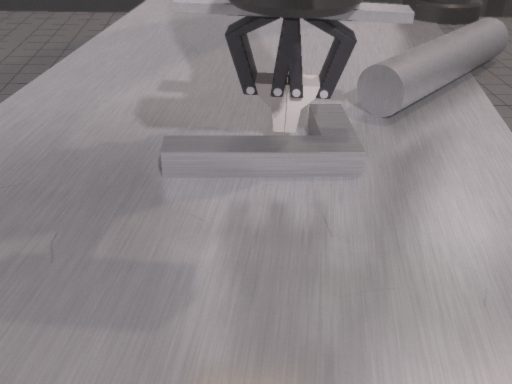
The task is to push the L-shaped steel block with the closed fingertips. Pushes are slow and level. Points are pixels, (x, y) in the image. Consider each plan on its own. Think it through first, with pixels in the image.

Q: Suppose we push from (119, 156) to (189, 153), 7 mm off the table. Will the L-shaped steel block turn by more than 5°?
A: Center of mass: (284, 147)
Looking along the push, its line passes 1 mm right of the center of mass.
That leaves almost no lever to turn it.
Answer: No.

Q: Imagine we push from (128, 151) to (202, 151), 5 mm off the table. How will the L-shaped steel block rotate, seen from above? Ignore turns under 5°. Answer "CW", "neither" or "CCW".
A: Center of mass: (284, 147)
The line of the push goes through the center of mass.
That leaves almost no lever to turn it.
Answer: neither
